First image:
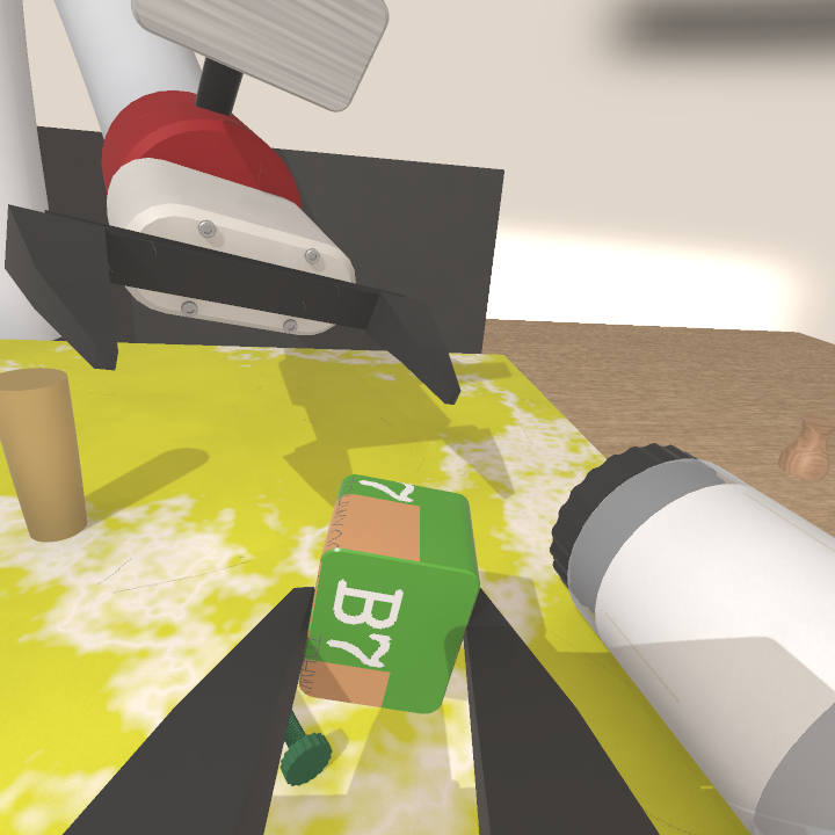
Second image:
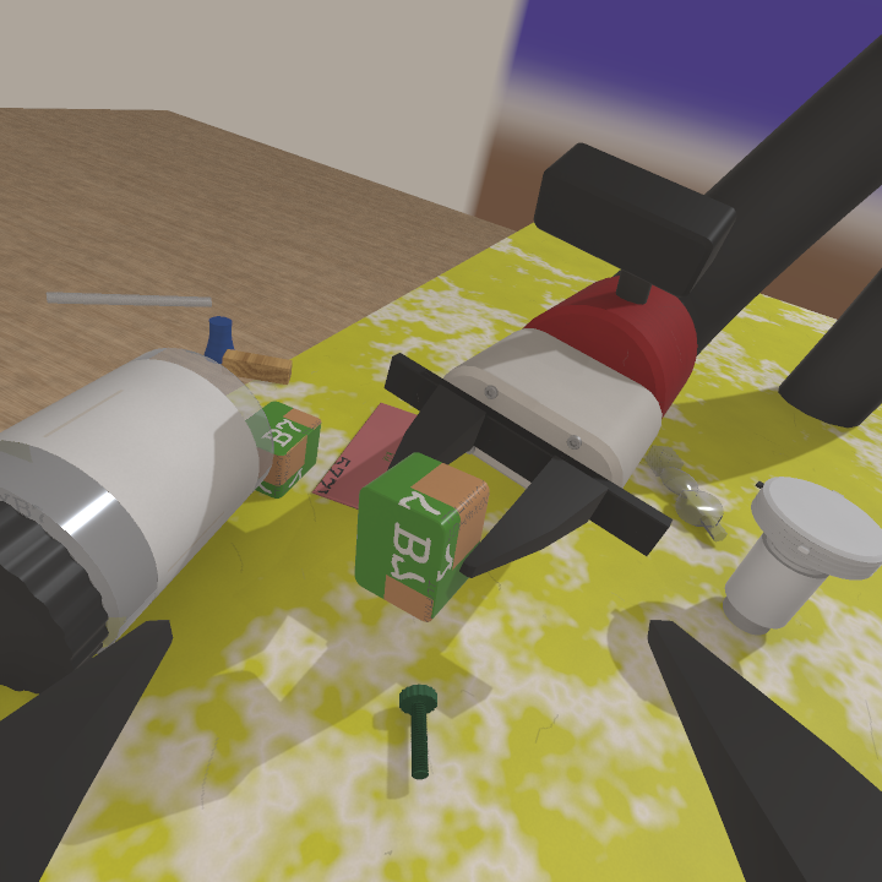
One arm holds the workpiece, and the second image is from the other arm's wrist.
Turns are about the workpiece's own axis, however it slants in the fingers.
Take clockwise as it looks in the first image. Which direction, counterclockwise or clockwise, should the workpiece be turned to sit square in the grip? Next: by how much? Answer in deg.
12° counterclockwise
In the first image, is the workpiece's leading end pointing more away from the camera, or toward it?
away
